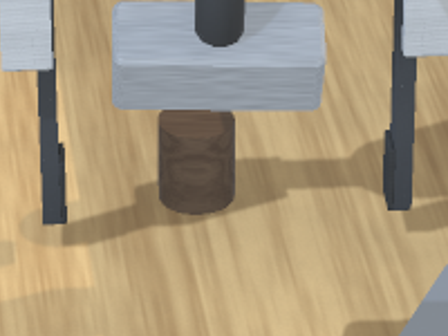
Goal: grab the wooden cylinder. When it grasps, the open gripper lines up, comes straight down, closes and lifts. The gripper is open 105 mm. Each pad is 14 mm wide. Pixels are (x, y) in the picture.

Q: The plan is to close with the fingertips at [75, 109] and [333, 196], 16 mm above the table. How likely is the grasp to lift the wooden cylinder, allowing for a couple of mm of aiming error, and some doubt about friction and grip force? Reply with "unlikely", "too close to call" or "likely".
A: likely
